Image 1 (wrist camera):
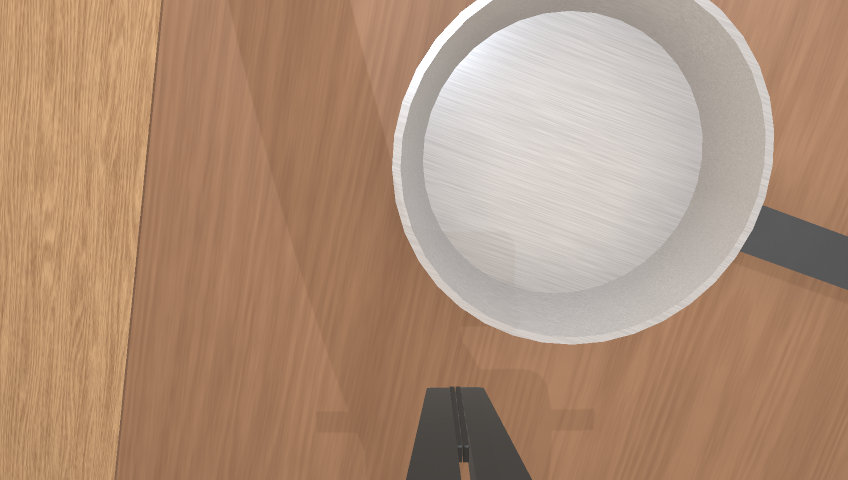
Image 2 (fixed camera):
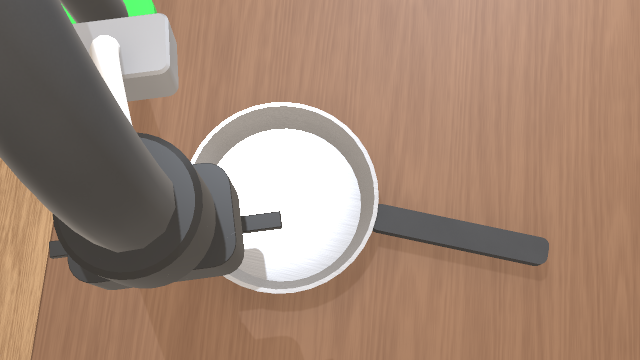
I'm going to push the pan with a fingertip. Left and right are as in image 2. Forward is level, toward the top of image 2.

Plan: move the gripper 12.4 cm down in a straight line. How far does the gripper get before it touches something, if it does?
About 8.5 cm
